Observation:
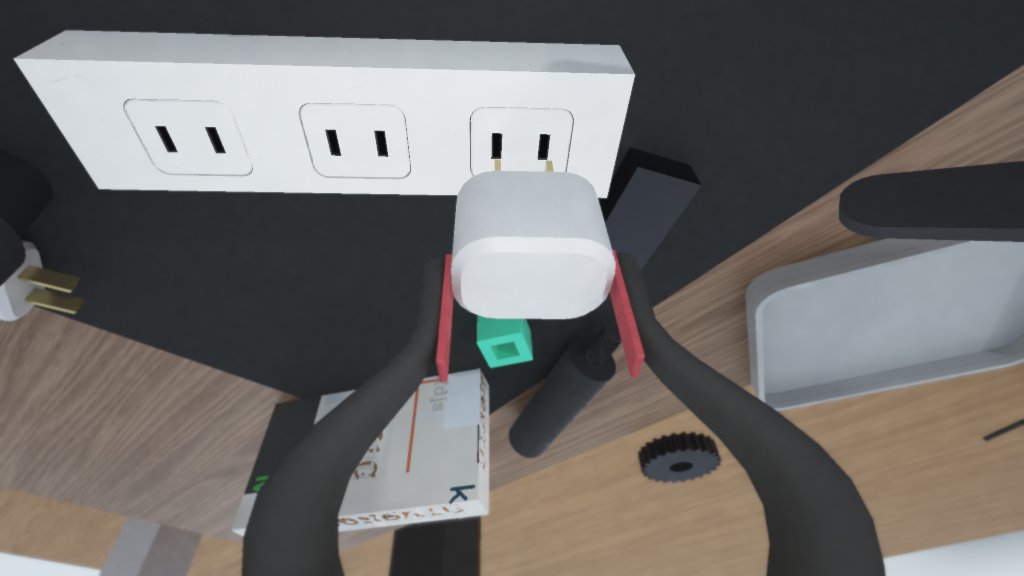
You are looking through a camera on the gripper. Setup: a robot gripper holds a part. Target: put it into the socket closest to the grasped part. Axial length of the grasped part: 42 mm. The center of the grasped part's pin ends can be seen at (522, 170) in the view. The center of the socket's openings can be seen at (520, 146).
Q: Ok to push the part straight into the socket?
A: Yes. It's lined up and straight, so slide it straight in.
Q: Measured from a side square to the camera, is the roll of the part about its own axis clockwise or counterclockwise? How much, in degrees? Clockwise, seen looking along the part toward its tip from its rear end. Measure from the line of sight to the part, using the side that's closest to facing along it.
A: clockwise, 8°
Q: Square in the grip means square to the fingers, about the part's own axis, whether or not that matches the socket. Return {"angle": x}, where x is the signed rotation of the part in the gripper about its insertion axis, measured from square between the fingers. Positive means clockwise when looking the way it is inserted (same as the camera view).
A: {"angle": 3}
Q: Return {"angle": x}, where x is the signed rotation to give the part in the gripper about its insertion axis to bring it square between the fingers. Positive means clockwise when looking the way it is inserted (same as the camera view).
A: {"angle": -3}
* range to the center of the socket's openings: 13.6 cm
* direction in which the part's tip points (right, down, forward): [-0.01, -0.71, 0.70]
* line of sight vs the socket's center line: 29°
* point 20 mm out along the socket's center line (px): (524, 188)
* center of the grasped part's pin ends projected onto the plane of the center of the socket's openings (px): (520, 146)
